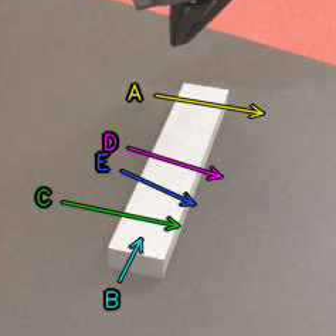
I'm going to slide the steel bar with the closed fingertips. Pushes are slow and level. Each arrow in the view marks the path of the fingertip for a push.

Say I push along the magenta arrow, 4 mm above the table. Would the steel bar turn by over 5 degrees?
Yes
